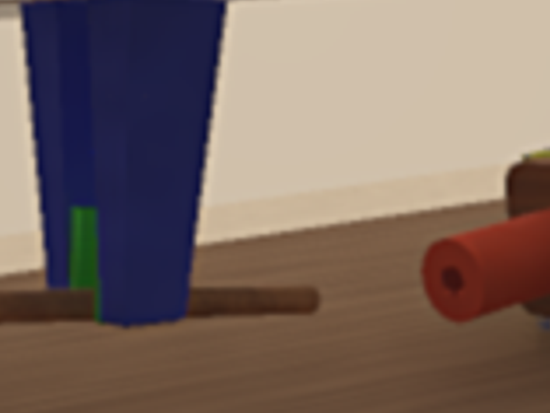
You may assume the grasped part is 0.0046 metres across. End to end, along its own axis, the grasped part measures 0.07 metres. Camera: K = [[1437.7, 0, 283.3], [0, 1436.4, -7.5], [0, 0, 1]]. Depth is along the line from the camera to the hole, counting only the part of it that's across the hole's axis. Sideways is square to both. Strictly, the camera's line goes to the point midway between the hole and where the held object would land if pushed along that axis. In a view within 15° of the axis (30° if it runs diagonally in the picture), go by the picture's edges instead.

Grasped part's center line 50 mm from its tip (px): (46, 306)
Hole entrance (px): (452, 280)
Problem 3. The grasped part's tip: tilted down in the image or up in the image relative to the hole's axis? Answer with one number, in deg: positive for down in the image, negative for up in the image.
11
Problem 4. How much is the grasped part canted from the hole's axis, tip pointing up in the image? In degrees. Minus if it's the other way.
-11
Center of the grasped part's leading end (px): (313, 299)
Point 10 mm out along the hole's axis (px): (411, 293)
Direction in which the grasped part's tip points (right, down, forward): [0.77, 0.12, 0.63]
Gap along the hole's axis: 29.9 mm
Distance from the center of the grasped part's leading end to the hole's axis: 3.9 mm
